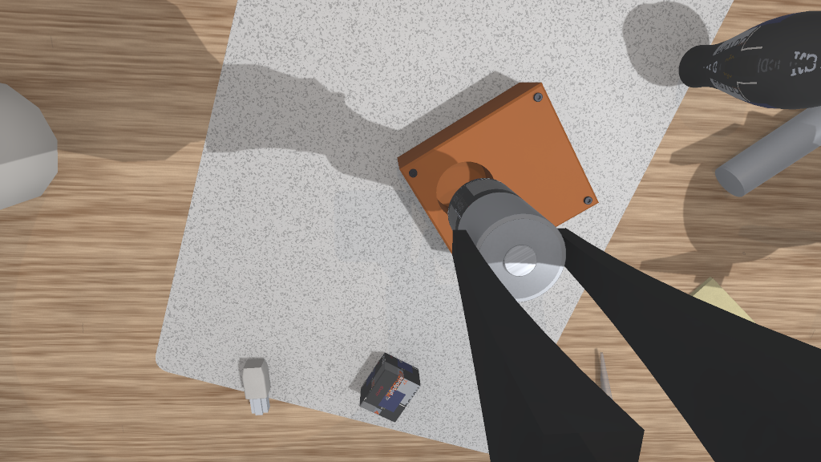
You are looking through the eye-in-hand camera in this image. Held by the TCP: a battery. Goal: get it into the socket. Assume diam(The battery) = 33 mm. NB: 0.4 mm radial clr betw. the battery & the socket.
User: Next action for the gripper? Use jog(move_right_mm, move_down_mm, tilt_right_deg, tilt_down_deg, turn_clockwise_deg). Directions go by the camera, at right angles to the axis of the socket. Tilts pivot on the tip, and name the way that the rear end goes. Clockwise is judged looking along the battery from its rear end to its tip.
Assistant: jog(-0.1, 0.1, 0, 0, 0)
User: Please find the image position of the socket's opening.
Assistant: (466, 191)
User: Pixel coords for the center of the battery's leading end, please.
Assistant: (482, 212)
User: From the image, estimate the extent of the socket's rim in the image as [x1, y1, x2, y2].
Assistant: [436, 161, 495, 220]
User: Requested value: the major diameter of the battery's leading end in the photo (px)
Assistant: 70 px
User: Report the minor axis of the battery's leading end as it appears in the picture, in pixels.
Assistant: 65 px
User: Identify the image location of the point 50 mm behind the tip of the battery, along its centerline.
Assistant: (511, 248)
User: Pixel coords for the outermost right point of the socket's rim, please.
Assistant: (495, 191)
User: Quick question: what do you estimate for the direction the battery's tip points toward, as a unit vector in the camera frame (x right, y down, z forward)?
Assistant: [-0.06, -0.31, 0.95]
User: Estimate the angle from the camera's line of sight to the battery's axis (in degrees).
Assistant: 20°
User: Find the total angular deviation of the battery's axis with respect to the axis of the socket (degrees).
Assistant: 0°
